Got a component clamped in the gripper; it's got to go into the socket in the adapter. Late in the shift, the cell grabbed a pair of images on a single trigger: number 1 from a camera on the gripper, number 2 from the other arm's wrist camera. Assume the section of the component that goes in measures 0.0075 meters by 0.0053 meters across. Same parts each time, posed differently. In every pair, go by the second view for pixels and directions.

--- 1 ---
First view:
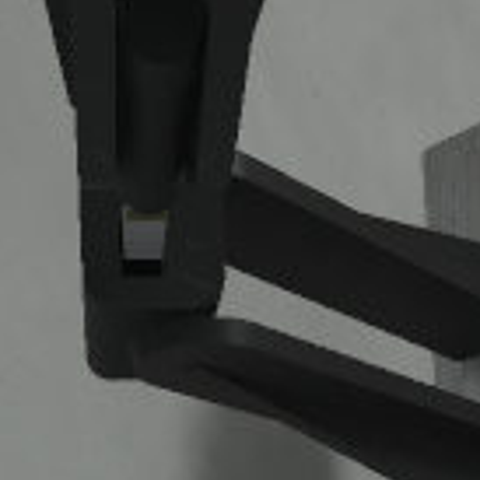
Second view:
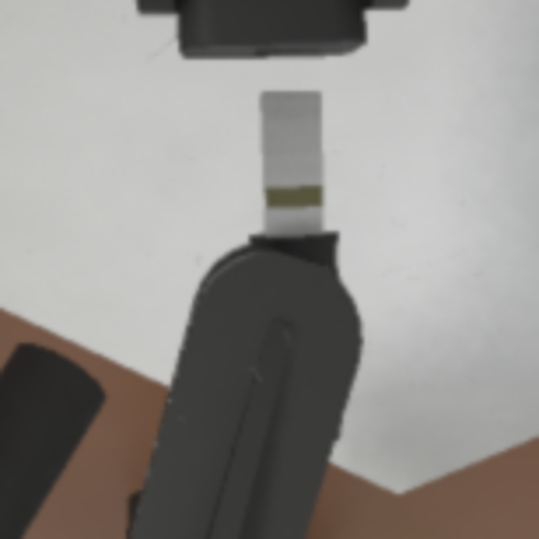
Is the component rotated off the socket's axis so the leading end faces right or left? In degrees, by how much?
0°

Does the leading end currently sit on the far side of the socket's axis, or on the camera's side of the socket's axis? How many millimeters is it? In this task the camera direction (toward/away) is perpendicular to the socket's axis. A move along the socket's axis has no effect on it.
0 mm

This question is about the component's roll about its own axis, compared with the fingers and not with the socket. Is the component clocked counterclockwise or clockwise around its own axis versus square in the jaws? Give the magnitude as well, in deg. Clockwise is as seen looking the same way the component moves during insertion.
0°

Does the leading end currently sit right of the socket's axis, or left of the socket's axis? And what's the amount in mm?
0 mm

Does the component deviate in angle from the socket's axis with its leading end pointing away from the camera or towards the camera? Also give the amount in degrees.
0°
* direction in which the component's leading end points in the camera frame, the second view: [-0.03, -0.94, -0.34]

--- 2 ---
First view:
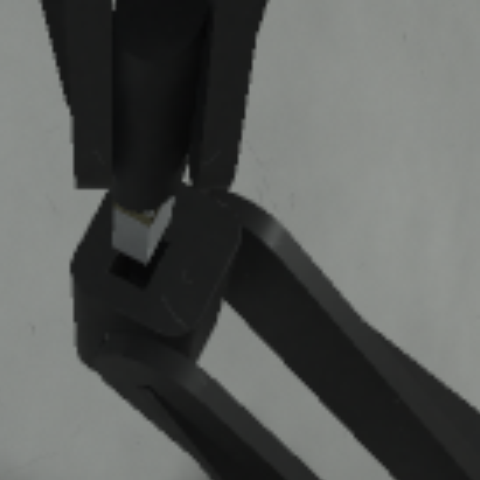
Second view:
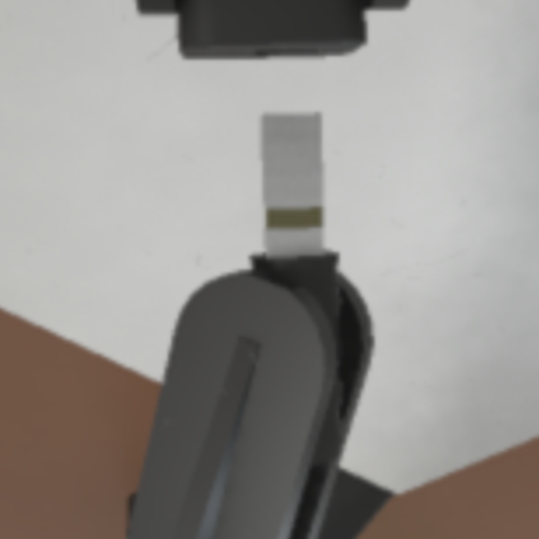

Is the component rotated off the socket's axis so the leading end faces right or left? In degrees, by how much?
0°

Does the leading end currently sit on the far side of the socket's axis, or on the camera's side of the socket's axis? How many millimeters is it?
0 mm

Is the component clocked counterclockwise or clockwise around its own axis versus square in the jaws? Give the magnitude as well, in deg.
29° clockwise

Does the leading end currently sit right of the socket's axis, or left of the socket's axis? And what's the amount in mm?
0 mm

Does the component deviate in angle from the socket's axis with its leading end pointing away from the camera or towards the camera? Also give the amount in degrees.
0°
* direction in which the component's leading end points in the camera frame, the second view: [-0.03, -0.94, -0.34]

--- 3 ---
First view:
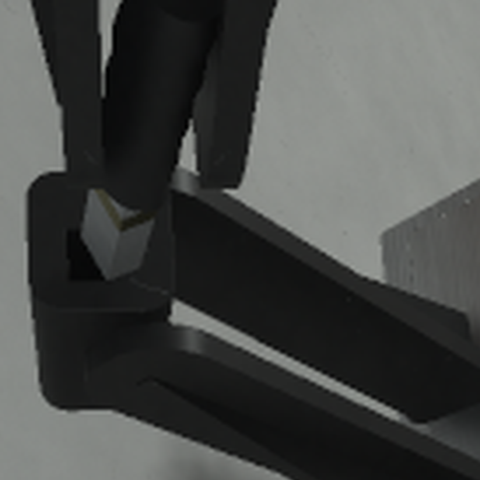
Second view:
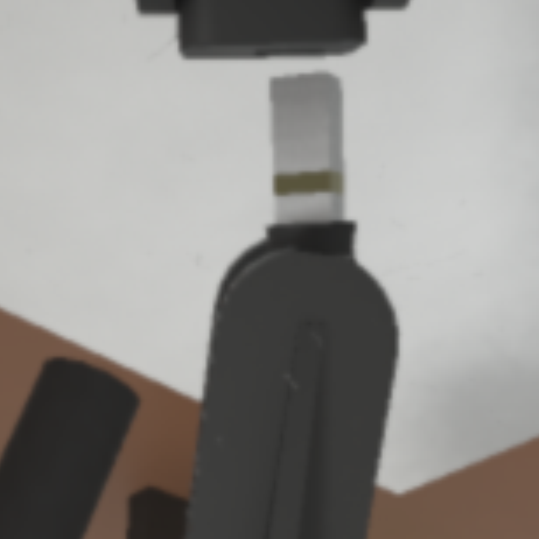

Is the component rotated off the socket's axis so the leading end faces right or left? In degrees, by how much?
0°

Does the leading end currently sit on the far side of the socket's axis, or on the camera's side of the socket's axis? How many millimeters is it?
3 mm to the camera's side

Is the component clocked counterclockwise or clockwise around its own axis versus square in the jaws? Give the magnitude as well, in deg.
27° counterclockwise

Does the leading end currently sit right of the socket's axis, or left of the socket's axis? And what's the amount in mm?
2 mm right

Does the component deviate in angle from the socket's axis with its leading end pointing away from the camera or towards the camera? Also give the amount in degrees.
7° away
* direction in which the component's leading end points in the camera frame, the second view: [-0.04, -0.97, -0.22]
